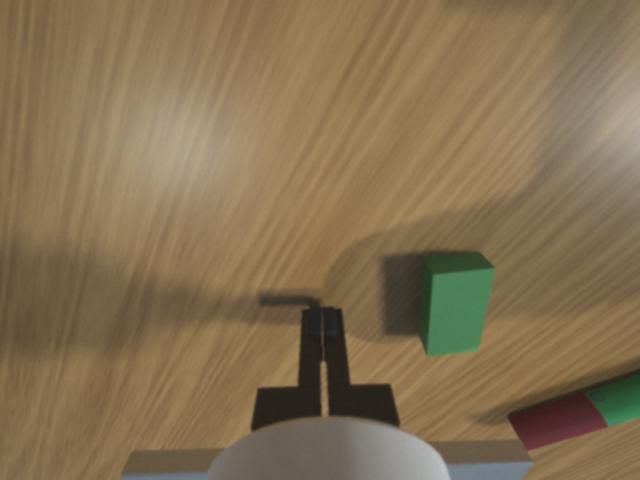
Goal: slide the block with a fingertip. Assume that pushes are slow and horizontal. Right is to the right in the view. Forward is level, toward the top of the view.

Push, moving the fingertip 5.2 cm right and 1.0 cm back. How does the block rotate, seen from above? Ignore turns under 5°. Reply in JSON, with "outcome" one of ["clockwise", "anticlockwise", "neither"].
{"outcome": "anticlockwise"}

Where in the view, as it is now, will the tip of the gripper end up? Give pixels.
[442, 336]
